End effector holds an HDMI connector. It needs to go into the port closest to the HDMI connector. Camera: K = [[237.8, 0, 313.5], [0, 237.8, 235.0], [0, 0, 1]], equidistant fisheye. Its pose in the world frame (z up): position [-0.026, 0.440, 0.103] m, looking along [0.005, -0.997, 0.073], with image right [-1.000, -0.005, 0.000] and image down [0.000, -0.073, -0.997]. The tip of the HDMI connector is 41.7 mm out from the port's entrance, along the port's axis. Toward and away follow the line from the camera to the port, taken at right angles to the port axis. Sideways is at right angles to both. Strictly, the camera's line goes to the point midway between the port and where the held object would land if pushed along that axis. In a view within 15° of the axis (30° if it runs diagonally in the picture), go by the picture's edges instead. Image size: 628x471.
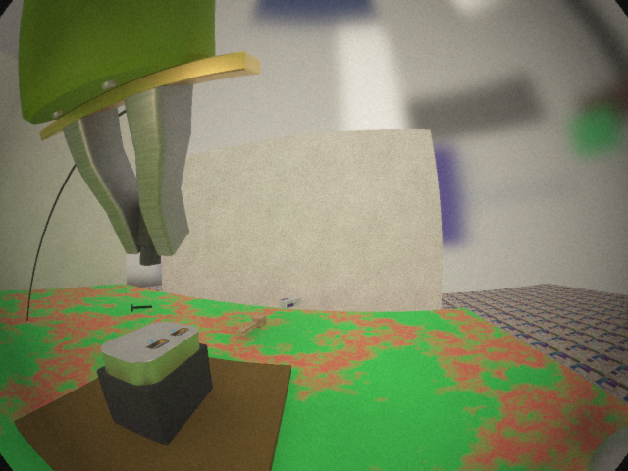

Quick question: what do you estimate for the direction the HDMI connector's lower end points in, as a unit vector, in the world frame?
[0.09, -0.07, -0.99]
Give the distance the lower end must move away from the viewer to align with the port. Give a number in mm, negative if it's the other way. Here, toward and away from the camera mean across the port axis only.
0.7
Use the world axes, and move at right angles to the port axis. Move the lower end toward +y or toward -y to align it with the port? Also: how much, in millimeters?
-y, 0.9 mm
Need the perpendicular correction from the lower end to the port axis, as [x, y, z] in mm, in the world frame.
[0.0, -0.9, 0.0]
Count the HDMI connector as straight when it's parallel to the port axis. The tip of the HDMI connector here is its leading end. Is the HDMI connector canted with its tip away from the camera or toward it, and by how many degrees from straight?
Tip away from the camera, 6°
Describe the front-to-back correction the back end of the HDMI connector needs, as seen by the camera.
Leaning away from the camera
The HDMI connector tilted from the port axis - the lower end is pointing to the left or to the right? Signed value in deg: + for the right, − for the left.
-2
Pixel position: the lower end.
[151, 264]
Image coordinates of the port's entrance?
[159, 343]
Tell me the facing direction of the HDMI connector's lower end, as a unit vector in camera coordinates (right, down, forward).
[-0.09, 1.00, -0.01]
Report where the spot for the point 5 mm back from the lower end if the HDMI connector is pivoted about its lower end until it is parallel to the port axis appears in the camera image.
[151, 254]
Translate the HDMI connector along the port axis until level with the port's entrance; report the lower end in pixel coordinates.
[158, 344]
